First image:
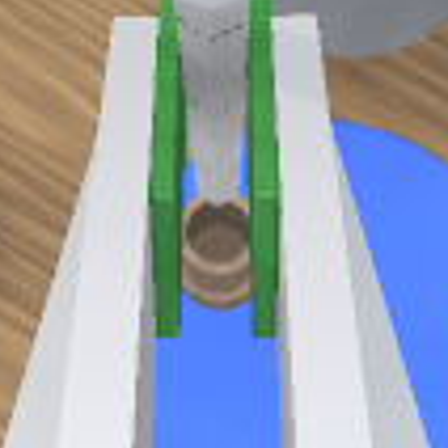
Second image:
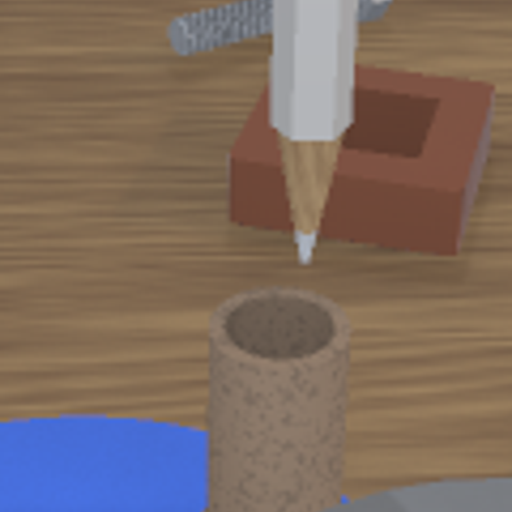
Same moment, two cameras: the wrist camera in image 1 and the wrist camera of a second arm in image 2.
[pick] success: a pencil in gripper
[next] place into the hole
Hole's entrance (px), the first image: (218, 231)
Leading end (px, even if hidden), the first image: (219, 199)
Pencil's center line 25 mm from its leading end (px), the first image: (218, 171)
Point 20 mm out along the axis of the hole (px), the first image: (218, 213)
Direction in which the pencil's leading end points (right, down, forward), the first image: [0.01, 0.26, 0.96]
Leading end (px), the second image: (304, 260)
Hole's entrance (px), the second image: (280, 326)
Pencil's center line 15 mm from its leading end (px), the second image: (310, 136)
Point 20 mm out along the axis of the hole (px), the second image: (285, 169)
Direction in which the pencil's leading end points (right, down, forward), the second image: [-0.04, 0.86, 0.51]
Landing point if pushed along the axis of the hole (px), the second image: (301, 345)
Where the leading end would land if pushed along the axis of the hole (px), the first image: (219, 209)
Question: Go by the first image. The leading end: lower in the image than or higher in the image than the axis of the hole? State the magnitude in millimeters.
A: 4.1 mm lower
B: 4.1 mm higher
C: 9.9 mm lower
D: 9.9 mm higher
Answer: B
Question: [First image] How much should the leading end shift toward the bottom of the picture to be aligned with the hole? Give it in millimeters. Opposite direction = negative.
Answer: 4.1
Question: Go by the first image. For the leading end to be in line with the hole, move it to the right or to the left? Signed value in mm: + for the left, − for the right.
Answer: 0.1
